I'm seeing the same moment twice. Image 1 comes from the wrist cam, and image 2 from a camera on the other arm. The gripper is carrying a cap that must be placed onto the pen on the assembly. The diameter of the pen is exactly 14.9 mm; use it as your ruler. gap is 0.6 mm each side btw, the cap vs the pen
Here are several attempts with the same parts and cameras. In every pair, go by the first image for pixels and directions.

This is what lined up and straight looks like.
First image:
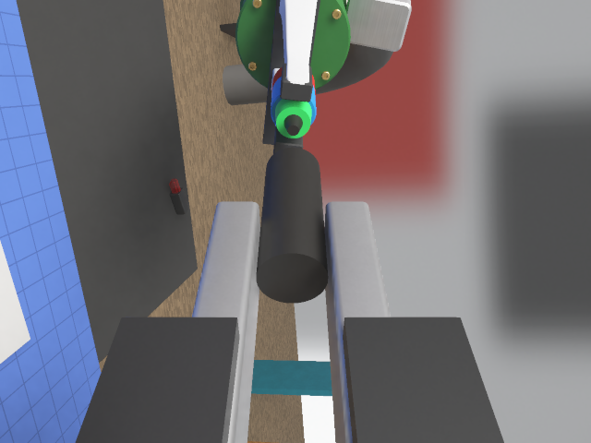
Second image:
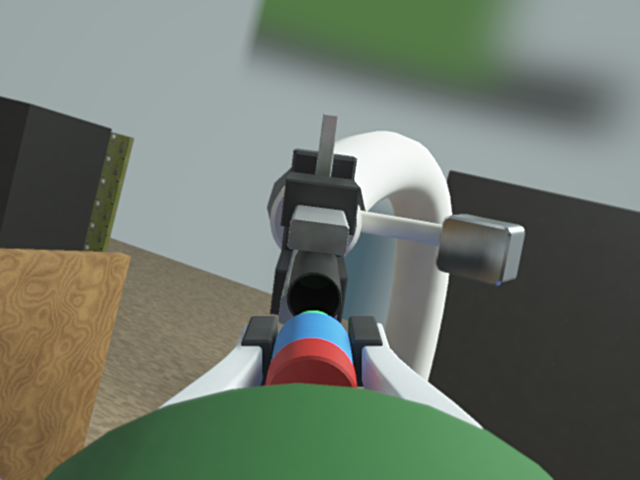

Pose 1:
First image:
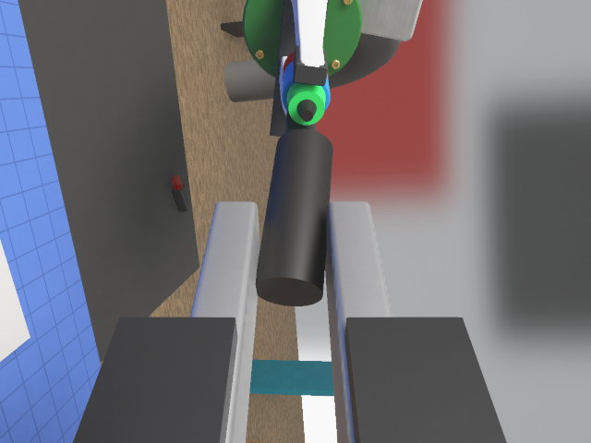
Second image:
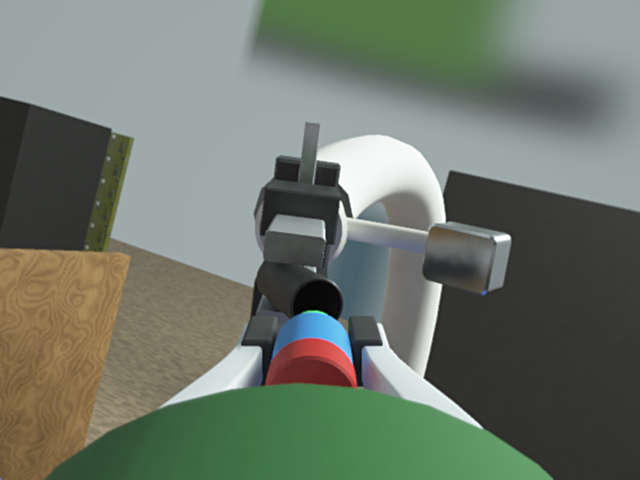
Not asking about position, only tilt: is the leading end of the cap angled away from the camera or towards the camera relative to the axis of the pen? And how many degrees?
18 degrees towards

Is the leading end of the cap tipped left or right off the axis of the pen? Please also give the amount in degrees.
6 degrees right

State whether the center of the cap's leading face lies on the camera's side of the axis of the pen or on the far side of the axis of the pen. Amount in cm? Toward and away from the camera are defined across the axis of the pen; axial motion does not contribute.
0.12 cm to the camera's side

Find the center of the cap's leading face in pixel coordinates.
[304, 148]

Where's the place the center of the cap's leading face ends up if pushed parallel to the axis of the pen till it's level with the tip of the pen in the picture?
[303, 113]

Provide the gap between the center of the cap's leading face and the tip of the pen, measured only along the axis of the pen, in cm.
2.49

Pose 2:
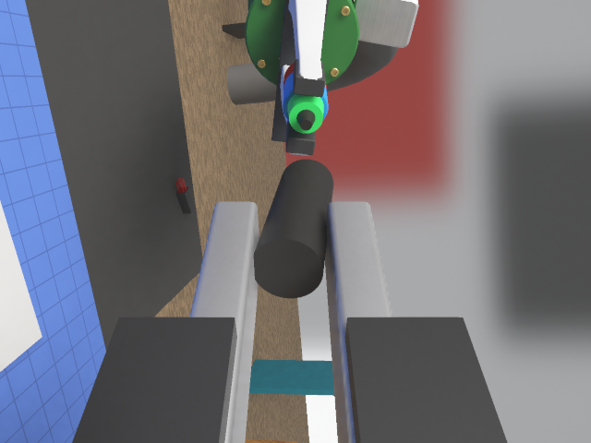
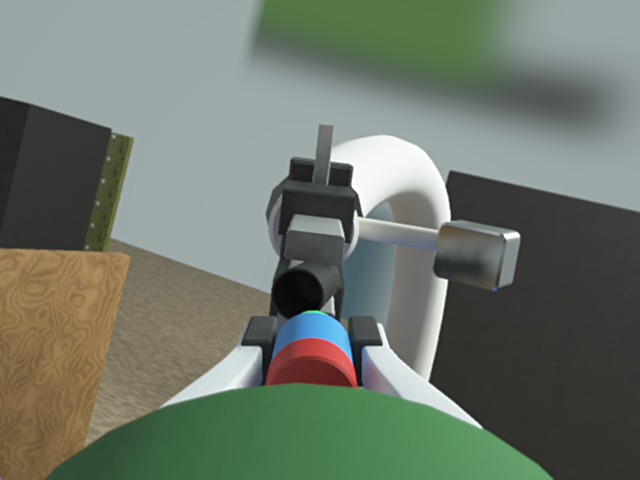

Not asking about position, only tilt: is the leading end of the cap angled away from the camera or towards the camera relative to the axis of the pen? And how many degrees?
9 degrees away

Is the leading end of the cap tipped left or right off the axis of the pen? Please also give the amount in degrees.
7 degrees right

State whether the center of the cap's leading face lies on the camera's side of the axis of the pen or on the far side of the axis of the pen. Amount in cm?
0.56 cm to the far side

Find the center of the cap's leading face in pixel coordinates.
[307, 183]

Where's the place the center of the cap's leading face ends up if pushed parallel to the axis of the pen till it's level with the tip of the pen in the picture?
[305, 138]

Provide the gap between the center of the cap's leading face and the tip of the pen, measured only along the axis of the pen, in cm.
3.11

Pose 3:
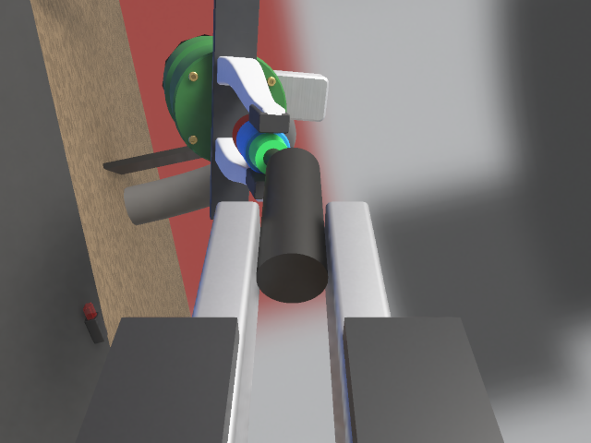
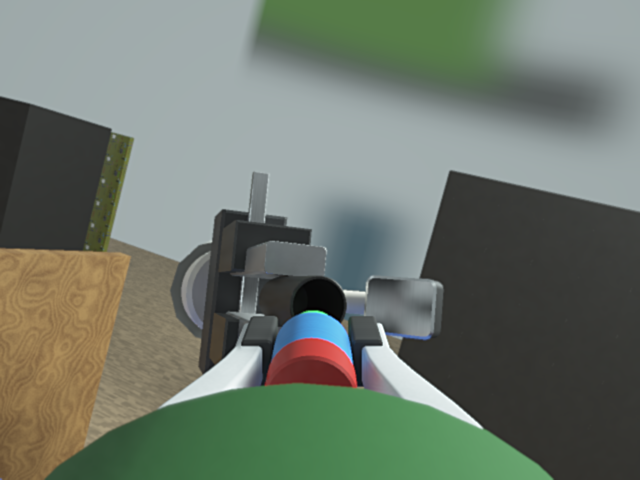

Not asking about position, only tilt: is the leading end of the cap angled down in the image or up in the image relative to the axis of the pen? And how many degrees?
15 degrees up

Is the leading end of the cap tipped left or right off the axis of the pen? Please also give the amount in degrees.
15 degrees right

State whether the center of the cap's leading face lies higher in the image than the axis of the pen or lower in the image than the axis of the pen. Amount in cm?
0.13 cm higher

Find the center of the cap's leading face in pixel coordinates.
[292, 170]

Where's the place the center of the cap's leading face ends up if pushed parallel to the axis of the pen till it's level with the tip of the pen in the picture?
[282, 158]

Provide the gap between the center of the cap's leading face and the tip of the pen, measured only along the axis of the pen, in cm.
1.46
